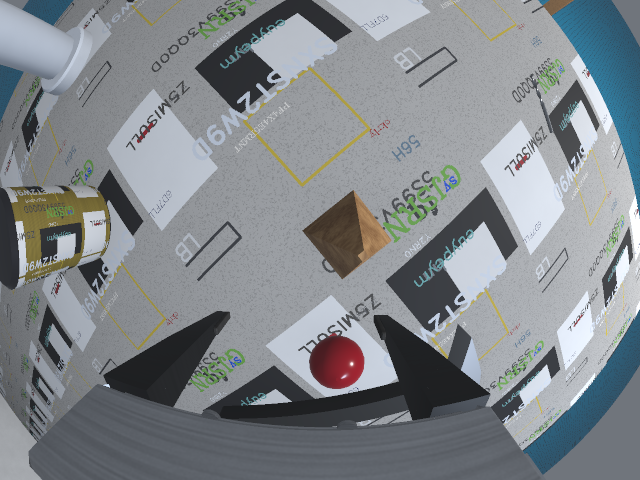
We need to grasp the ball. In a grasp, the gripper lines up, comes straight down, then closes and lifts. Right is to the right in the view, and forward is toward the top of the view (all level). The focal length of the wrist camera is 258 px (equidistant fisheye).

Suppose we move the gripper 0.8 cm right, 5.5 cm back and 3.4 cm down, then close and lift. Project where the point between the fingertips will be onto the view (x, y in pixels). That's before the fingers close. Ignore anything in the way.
(316, 362)

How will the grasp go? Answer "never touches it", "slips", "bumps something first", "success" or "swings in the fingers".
success
